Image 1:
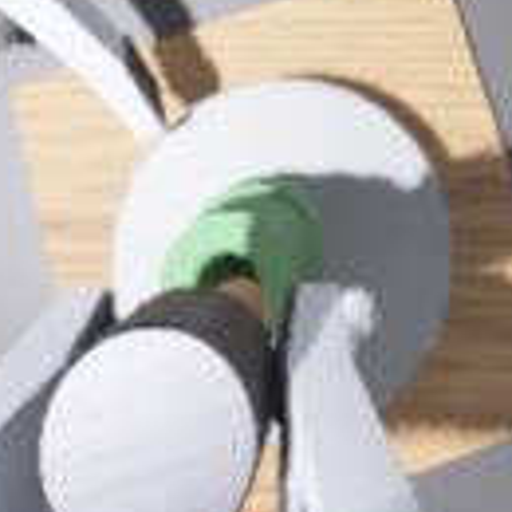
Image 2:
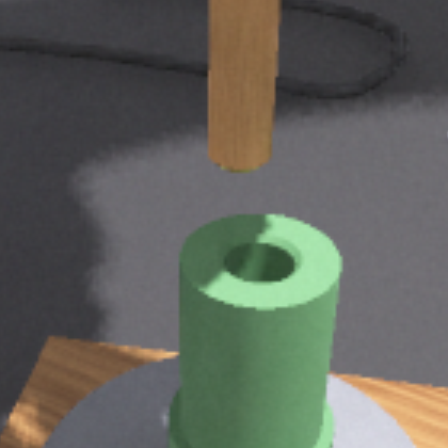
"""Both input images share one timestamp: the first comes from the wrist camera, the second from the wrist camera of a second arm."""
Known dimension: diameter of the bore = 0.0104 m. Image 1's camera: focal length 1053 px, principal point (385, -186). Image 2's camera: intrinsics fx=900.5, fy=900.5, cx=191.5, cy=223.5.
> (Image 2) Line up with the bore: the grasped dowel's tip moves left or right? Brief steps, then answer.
Tip at (239, 162), bore at (259, 257)
Gap along the axis ≈ 14.3 mm
Pushed straight in, it lands at (235, 246)
Its miss has a component of 24.4 px left
Scale that way ≈ 6.85 px/mm
Offset = 24.4 / 6.85 = 3.6 mm
So: Right
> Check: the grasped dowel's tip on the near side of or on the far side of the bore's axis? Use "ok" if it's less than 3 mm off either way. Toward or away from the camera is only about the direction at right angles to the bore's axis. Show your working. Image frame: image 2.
Tip at (239, 162), bore at (259, 257)
Gap along the axis ≈ 14.3 mm
Pushed straight in, it lands at (235, 246)
Its miss has a component of 9.6 px to the far side
Scale that way ≈ 3.96 px/mm
Offset = 9.6 / 3.96 = 2.4 mm
So: ok
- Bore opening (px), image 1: (227, 286)
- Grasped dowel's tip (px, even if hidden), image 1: (241, 307)
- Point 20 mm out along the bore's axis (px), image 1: (207, 309)
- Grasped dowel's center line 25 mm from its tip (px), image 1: (216, 345)
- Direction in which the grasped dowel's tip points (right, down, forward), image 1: [0.00, 0.26, 0.97]
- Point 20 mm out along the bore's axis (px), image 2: (266, 135)
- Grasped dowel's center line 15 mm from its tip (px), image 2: (242, 61)
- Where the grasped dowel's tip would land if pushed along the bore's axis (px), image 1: (252, 291)
